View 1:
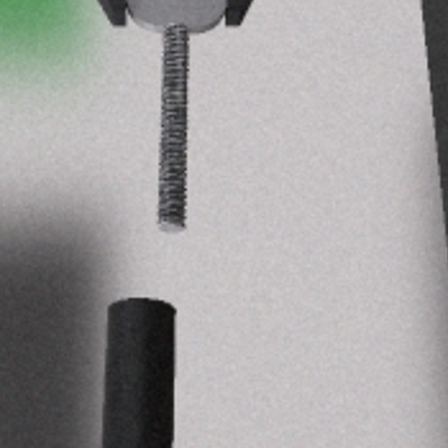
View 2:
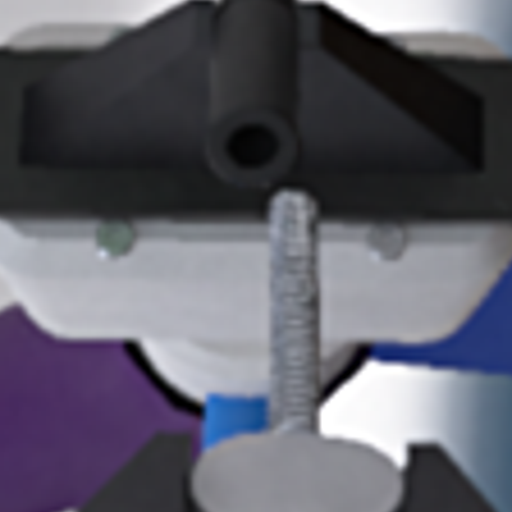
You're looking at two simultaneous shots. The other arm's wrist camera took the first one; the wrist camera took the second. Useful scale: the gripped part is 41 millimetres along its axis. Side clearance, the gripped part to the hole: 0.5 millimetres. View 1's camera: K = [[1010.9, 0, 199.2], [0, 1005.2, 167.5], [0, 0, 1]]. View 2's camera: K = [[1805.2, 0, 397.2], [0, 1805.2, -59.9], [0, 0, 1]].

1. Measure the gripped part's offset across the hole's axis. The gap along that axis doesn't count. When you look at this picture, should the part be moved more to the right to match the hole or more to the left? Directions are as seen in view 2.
left
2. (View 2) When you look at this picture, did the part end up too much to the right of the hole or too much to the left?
right
